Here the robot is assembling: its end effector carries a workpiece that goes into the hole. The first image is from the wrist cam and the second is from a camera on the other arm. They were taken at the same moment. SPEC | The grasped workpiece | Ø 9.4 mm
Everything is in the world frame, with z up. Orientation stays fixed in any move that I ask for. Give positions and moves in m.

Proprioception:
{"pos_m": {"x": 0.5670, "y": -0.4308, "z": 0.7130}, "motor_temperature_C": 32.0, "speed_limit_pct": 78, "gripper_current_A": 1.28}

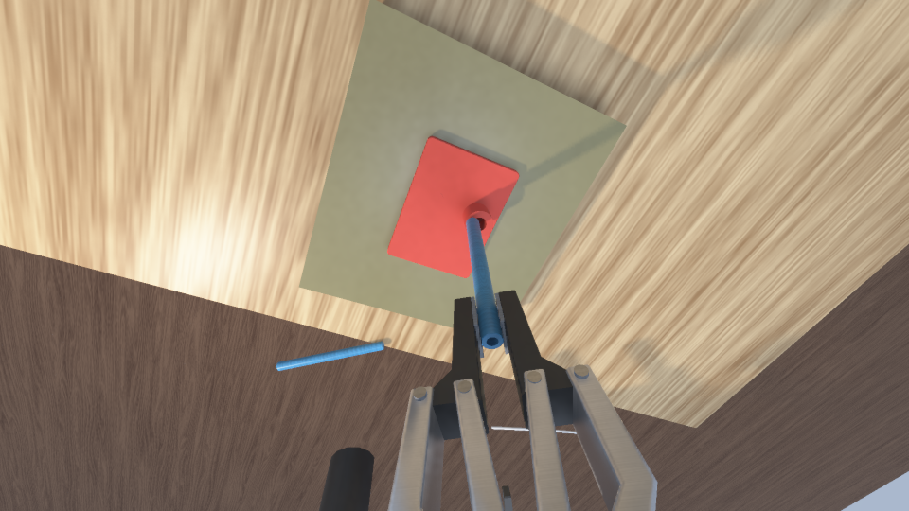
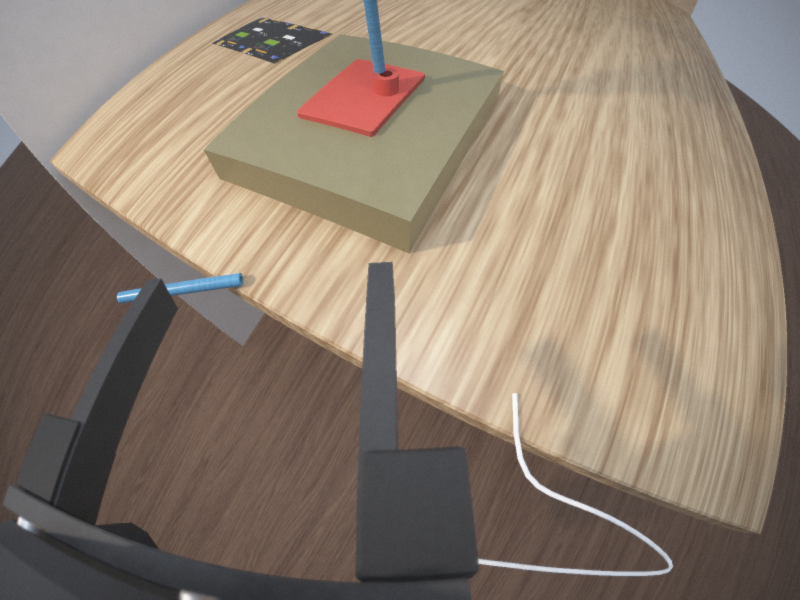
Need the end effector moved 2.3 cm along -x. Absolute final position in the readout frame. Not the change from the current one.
{"x": 0.5440, "y": -0.4308, "z": 0.7130}

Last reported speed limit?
78%
